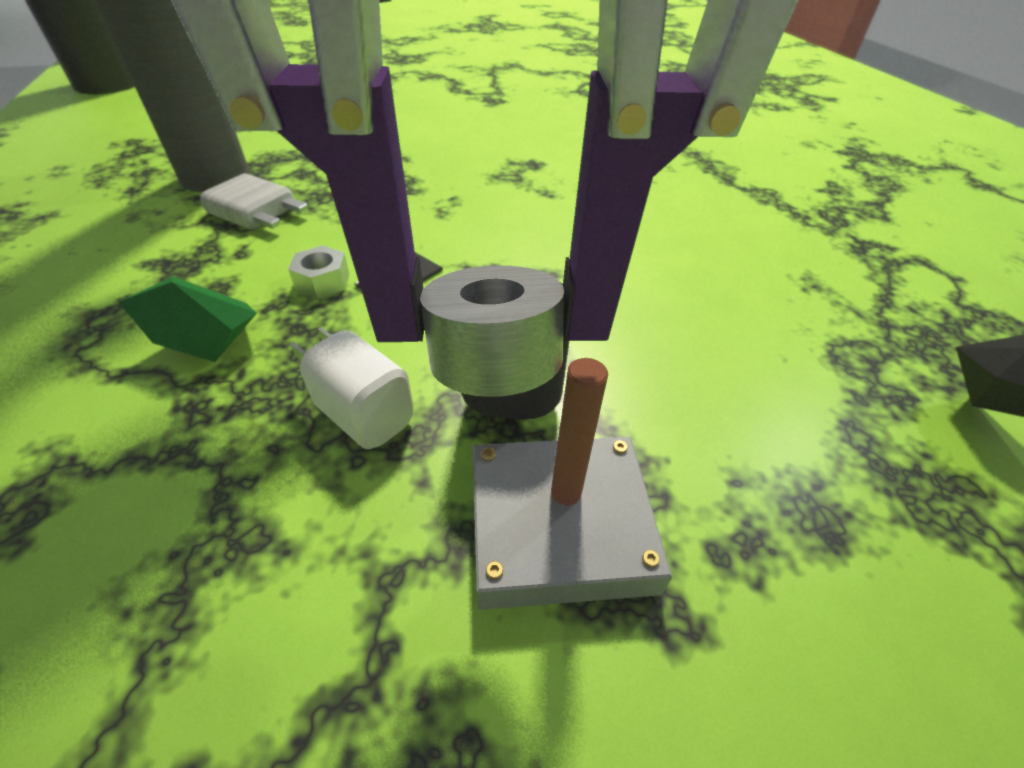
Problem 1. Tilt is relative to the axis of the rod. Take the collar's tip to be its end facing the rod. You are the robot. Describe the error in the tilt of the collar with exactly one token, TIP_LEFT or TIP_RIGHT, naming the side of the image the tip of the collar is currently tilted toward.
TIP_RIGHT
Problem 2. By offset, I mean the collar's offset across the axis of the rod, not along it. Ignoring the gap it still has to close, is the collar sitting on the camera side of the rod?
Yes
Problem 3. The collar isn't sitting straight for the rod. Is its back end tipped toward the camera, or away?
Away
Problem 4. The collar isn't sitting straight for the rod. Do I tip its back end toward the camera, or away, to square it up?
Toward
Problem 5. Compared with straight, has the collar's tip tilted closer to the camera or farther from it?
Closer to the camera.
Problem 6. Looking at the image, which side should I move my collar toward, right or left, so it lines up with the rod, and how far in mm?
Right, 23.0 mm
